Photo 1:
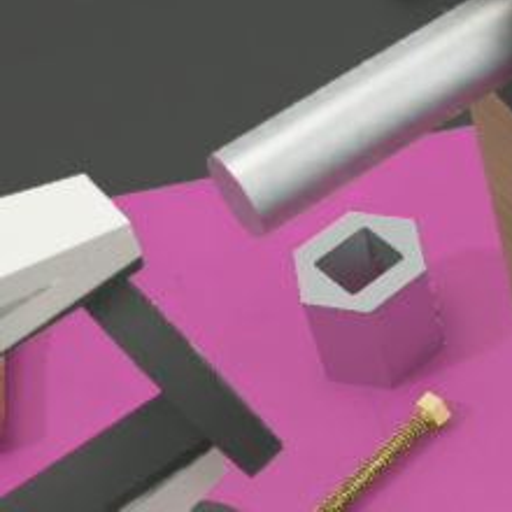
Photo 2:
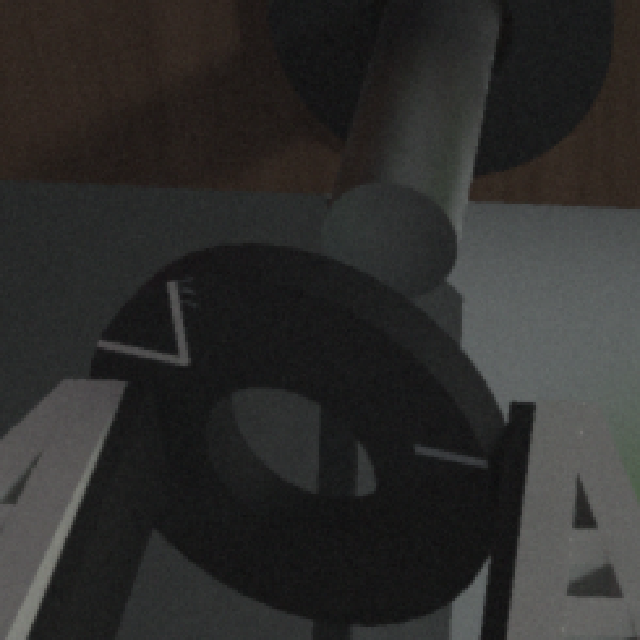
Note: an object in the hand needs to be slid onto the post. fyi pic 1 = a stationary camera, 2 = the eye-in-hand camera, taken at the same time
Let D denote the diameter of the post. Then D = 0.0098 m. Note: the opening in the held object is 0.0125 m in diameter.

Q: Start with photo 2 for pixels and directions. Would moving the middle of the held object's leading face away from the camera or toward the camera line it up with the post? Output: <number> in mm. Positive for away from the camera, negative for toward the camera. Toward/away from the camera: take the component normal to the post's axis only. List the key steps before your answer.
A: Photo 2: leading end at (315, 427), post at (389, 242)
Photo 1: leading end at (179, 333), post at (234, 197)
Let g be the gap along the axis, d the offset away from photo 2's camera, and s the offset to the right in photo 2
s ≈ -1.9 mm
In photo 2 it looks 13.7 mm out along the axis: 0.55 g + 0.83 d + 0.01 s = 13.7
In photo 1 it looks 11.0 mm out along the axis: 0.97 g - 0.12 d - 0.2 s = 11.0
Solving: g = 12.0 mm, d = 8.6 mm
Final answer: -8.6
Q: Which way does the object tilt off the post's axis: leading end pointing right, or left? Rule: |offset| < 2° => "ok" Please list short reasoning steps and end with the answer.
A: Leading end at (315, 427)
10 mm back along its center line: (252, 516)
If it were straight, that would be at (291, 521)
The difference has a component of 39.4 px left
At about 15.56 px/mm, that's 39.4 / 15.56 = 2.5 mm
Its rear end leans asin(2.5 / 10) = 14° that way, so its leading end points right
Final answer: Right
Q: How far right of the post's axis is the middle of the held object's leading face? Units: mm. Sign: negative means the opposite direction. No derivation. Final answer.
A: -1.9
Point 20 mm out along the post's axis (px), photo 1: (53, 309)
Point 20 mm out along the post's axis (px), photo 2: (349, 413)
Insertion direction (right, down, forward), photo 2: [0.01, -0.67, 0.74]
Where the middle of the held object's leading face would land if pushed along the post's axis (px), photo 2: (341, 328)
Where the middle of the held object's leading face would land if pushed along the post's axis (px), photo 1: (285, 265)
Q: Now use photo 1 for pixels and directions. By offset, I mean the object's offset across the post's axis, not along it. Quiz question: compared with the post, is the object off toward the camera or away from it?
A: Toward it
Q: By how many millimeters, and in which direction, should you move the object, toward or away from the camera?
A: 2.5 mm away from the camera
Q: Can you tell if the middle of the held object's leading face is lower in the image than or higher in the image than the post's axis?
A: Lower
